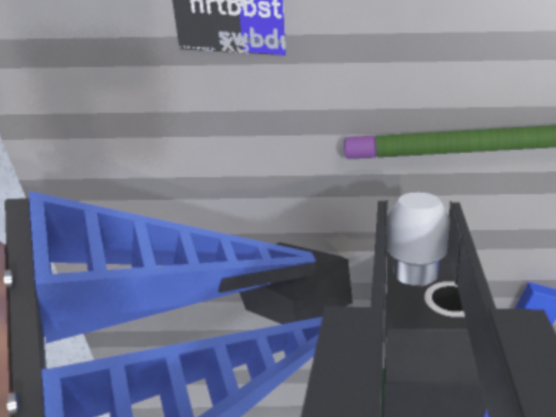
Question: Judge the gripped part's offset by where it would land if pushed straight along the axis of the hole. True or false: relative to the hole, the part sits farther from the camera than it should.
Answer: False
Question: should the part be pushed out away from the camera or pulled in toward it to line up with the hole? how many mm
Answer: pushed out away from the camera, 6 mm
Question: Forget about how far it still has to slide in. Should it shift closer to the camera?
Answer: No
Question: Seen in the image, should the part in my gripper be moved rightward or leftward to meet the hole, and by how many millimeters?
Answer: Rightward, 16 mm
